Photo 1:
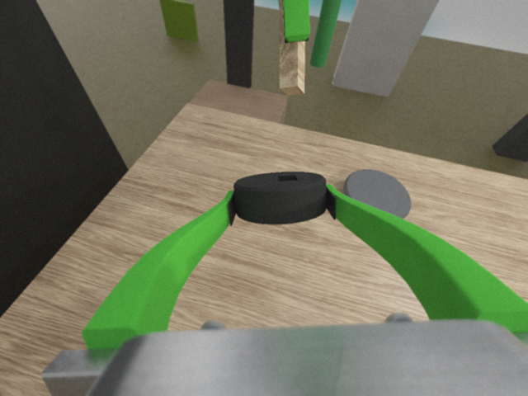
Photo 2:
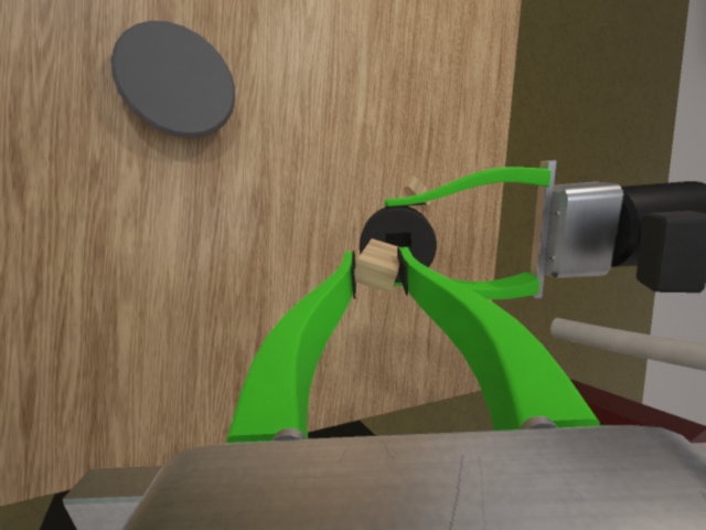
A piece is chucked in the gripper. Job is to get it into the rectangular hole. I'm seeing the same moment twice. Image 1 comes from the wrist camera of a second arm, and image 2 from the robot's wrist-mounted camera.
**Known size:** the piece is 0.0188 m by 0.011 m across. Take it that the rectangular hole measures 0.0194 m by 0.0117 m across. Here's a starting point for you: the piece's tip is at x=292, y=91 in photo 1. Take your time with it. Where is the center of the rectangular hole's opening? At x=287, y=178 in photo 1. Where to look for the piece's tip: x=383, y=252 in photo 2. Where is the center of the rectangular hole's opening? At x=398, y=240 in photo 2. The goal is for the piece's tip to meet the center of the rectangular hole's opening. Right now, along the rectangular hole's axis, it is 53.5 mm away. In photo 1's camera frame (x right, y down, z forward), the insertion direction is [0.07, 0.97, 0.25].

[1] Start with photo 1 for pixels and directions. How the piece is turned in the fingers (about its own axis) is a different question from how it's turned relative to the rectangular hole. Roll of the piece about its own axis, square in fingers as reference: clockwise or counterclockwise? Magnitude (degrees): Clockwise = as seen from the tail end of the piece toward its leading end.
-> 20 degrees clockwise
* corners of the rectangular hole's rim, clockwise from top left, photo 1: x=277, y=176, x=294, y=175, x=298, y=180, x=278, y=181
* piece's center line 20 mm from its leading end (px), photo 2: x=380, y=260
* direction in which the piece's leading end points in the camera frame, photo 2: [0.18, -0.27, 0.95]
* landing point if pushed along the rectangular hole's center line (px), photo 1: x=295, y=174
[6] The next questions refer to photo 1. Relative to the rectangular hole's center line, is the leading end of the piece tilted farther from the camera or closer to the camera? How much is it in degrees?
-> 4 degrees closer
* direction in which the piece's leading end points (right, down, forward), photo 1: [0.02, 0.98, 0.18]
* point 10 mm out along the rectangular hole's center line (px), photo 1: x=286, y=162
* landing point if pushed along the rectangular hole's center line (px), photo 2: x=384, y=232
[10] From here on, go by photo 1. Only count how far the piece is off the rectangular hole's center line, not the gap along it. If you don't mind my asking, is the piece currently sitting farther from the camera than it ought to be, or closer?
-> farther
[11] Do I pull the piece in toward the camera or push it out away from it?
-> Pull it in toward the camera, 10.3 mm.
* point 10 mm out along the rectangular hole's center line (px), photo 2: x=398, y=243
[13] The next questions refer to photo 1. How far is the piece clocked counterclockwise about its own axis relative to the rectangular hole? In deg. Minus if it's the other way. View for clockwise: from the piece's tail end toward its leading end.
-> -20
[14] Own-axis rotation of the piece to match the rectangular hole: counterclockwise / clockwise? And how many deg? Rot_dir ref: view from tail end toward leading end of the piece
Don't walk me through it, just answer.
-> 20 degrees counterclockwise
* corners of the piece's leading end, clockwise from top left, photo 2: x=371, y=238, x=401, y=248, x=396, y=265, x=366, y=255
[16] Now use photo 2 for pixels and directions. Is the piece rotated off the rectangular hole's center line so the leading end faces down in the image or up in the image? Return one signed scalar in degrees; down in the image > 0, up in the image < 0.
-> 2
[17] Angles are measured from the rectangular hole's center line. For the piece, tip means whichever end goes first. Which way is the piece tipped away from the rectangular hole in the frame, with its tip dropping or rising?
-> dropping
